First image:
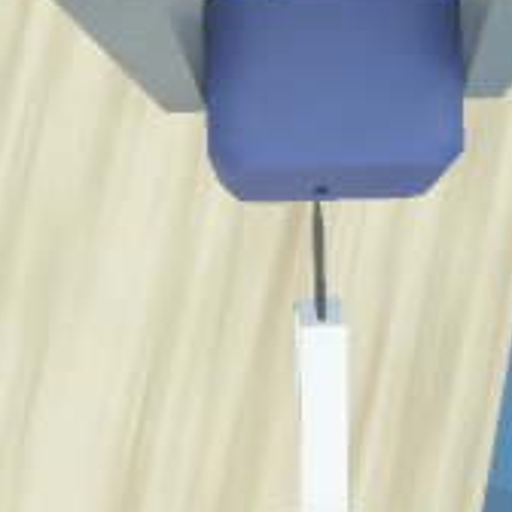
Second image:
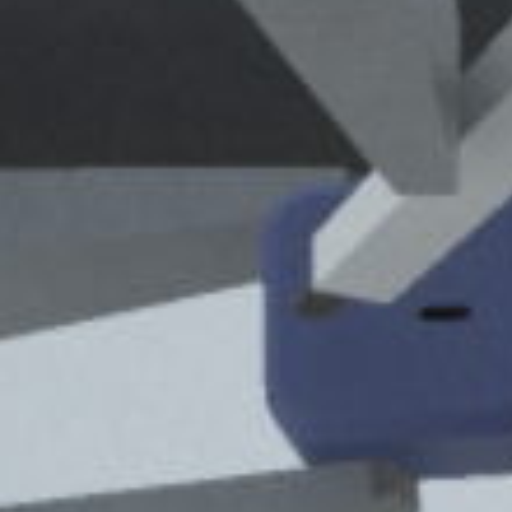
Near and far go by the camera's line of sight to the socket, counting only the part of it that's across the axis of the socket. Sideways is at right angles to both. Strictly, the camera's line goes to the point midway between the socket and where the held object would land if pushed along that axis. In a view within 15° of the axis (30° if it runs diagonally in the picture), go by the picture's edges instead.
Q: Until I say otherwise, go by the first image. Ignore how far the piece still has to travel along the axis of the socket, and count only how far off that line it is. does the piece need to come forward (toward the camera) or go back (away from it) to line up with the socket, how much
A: back, 12.3 mm
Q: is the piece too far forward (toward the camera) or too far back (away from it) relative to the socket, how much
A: too far forward, 12.3 mm
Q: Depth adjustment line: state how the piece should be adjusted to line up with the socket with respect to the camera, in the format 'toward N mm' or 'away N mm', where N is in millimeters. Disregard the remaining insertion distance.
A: away 12.3 mm
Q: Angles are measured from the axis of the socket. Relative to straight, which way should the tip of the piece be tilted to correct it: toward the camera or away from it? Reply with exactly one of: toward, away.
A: away
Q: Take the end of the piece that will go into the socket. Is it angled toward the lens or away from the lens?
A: Toward the lens
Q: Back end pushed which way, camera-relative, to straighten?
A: Toward the camera.
